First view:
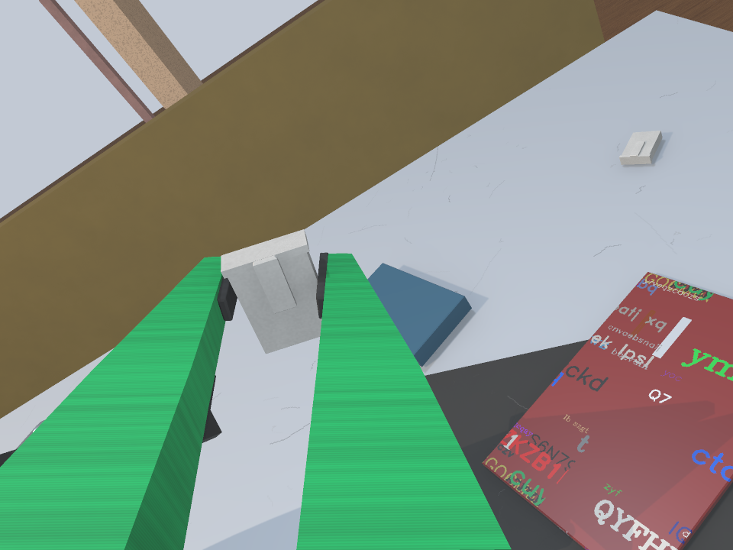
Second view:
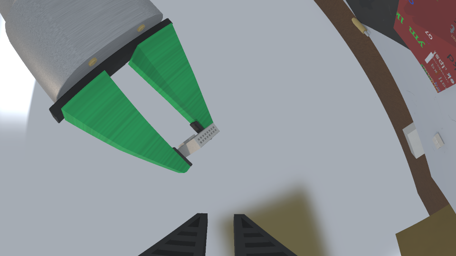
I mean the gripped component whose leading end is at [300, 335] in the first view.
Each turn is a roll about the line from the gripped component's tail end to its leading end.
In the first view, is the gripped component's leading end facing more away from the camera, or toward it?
away

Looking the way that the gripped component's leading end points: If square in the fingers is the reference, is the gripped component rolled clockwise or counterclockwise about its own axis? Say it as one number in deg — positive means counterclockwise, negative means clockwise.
12

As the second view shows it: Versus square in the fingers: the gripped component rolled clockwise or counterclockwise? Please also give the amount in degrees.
clockwise, 12°
